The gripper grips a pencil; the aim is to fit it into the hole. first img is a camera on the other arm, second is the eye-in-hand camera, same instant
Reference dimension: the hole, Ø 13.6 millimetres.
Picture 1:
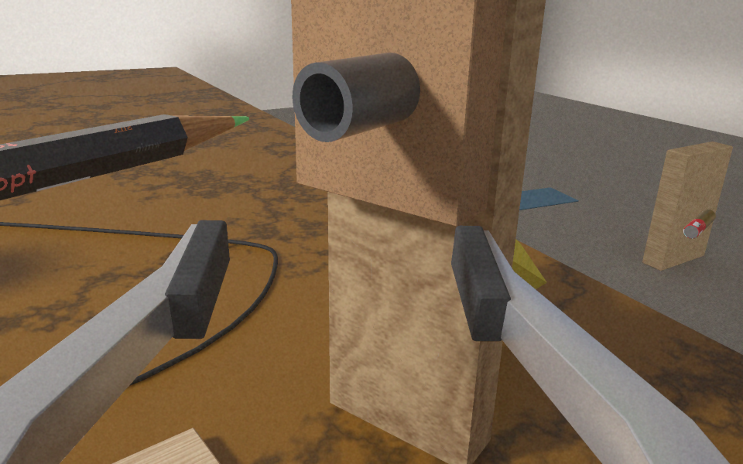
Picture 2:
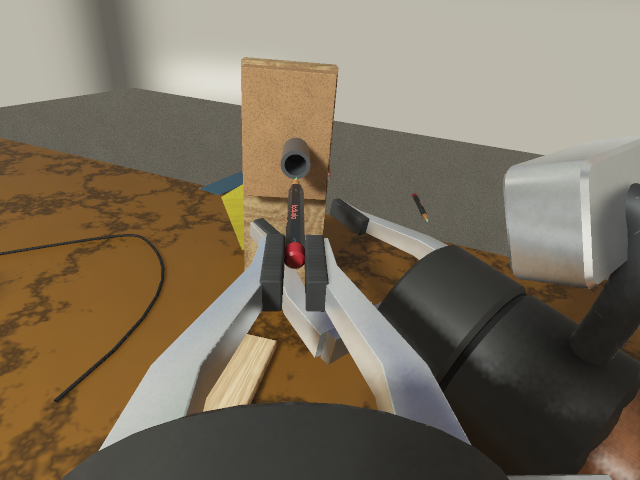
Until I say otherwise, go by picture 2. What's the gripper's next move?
It's lined up and straight, so push it straight in.
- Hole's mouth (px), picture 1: (321, 103)
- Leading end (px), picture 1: (247, 118)
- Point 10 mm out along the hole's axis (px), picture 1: (292, 109)
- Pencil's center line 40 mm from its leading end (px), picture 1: (51, 160)
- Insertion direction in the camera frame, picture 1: [0.58, -0.31, 0.76]
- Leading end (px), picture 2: (296, 178)
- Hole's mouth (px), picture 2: (295, 165)
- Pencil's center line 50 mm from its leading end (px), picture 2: (295, 217)
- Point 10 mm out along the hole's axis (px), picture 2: (295, 170)
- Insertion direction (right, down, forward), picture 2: [-0.05, -0.49, 0.87]
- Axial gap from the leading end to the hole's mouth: 24 mm
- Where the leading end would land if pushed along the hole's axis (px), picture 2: (296, 164)
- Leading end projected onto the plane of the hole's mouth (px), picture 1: (323, 102)
